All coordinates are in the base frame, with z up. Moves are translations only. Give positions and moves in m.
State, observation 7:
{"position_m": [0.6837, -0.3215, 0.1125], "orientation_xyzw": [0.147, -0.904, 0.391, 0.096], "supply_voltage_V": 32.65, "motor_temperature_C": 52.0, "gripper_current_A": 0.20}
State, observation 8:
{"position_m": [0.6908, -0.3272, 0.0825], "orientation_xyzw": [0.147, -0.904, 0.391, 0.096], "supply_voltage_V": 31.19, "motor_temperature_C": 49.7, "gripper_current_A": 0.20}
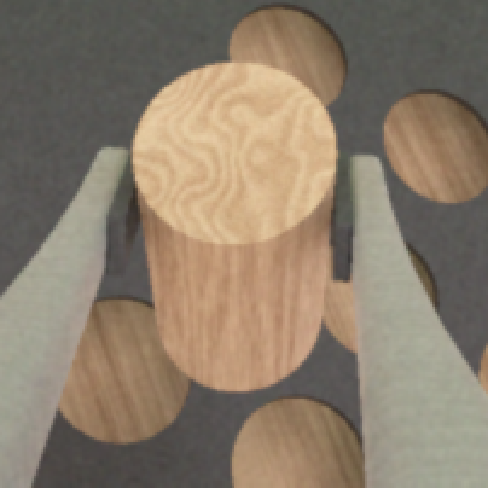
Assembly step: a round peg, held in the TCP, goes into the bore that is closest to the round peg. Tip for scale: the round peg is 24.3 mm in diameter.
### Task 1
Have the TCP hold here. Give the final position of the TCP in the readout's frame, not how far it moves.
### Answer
[0.6908, -0.3272, 0.0825]

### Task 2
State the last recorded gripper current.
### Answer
0.20 A
